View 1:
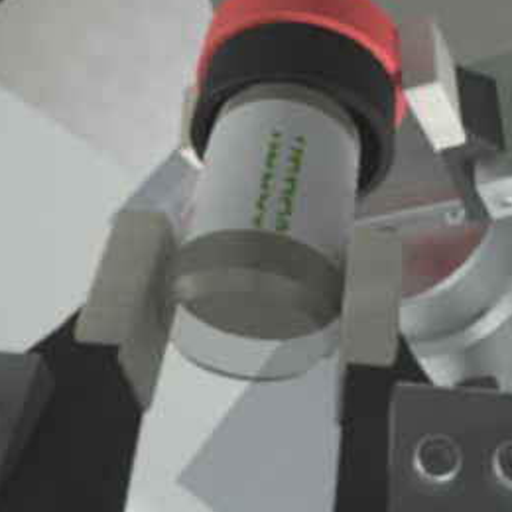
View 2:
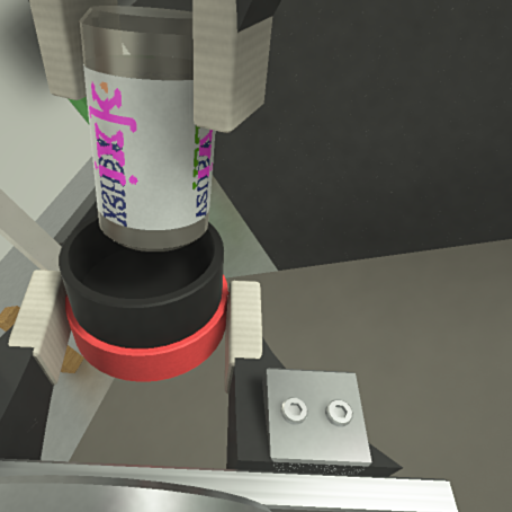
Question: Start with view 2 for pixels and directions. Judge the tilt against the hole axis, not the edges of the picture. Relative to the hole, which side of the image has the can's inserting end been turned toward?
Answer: Left

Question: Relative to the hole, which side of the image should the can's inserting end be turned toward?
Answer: Right

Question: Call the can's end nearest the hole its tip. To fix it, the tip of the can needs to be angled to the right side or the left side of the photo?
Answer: It needs to be angled to the right side.

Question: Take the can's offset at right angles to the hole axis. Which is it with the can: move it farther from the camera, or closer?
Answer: Move it closer to the camera, 4.8 mm.

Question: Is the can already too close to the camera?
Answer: No

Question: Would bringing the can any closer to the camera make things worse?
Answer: No

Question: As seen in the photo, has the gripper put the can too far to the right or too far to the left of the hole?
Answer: It has put it too far to the right.

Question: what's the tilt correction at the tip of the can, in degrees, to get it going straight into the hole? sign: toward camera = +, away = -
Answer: -6°

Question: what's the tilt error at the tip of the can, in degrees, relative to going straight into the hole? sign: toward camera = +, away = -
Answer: +6°

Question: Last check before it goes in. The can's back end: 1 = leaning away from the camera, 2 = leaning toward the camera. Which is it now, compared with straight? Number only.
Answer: 1
